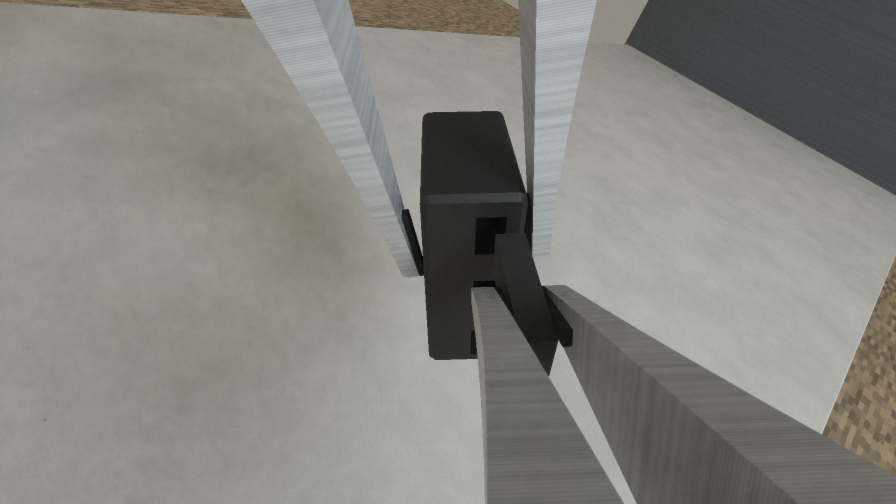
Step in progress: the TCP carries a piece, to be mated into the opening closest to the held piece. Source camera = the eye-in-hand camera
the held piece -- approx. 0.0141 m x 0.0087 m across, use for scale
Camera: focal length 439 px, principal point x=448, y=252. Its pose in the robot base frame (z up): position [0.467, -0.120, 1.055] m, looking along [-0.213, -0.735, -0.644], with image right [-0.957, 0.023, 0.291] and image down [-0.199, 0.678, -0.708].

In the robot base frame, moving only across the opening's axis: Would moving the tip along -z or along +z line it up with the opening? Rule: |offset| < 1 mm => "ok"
ok
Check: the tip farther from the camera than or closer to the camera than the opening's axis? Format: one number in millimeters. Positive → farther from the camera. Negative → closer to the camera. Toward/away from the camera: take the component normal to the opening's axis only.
3.1
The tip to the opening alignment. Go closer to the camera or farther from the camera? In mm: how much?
closer, 3.1 mm
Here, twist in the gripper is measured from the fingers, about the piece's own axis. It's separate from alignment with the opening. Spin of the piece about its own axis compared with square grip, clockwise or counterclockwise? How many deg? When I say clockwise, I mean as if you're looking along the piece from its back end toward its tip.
0°
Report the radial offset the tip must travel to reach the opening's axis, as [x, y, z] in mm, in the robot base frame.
[5.5, 0.0, 0.5]
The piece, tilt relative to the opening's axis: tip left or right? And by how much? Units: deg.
left, 2°
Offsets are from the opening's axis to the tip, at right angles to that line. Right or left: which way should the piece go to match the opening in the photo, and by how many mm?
Left, 4.6 mm
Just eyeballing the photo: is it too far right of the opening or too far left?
It's too far right.
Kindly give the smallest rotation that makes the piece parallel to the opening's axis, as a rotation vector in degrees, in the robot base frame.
[0, 0, -2]
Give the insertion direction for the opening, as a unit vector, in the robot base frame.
[0.00, -1.00, -0.03]
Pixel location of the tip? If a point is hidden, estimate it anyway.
x=508, y=251
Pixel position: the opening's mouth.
x=490, y=236
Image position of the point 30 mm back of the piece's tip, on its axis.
x=528, y=331
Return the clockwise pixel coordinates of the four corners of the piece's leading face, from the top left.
x=495, y=234, x=525, y=232, x=520, y=267, x=492, y=269
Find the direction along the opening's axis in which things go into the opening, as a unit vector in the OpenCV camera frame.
[-0.03, -0.66, 0.75]
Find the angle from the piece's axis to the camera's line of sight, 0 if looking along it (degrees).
43°
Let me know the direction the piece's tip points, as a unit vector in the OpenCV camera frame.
[-0.06, -0.66, 0.75]
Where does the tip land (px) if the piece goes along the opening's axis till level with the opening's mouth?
x=506, y=241
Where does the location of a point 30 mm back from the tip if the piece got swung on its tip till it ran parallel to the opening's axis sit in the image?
x=524, y=330
